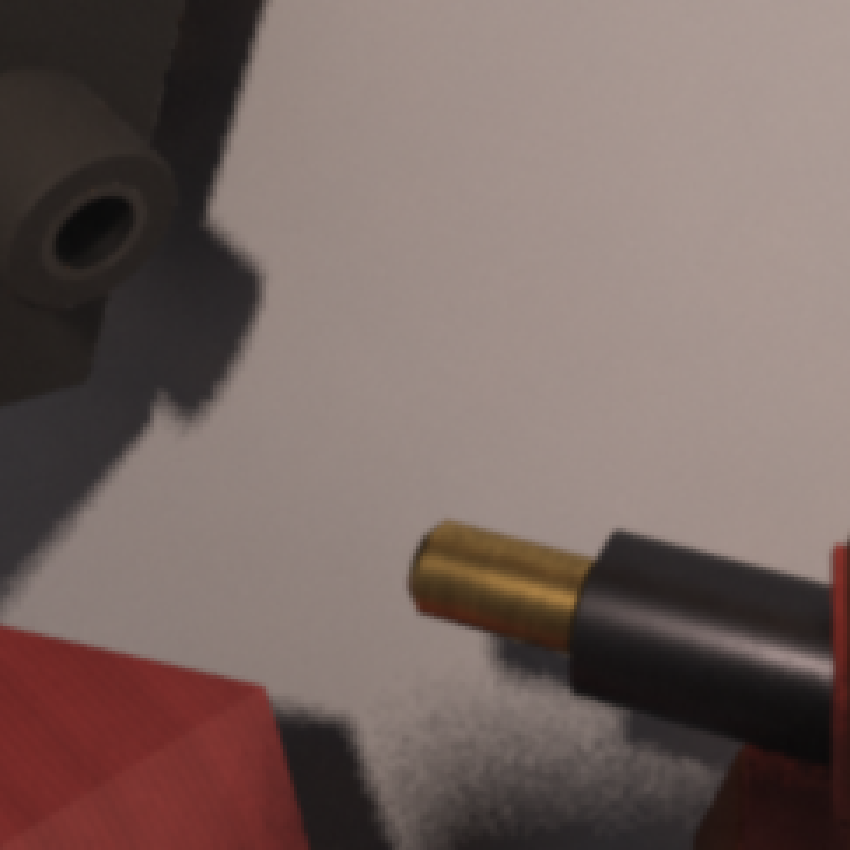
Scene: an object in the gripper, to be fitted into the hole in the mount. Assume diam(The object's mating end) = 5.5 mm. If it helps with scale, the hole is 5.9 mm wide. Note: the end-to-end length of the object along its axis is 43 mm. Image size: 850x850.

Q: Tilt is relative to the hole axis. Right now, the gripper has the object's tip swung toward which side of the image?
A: Left

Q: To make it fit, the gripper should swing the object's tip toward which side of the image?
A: Right

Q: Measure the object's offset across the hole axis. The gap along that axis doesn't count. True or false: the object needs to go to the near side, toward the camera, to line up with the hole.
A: True
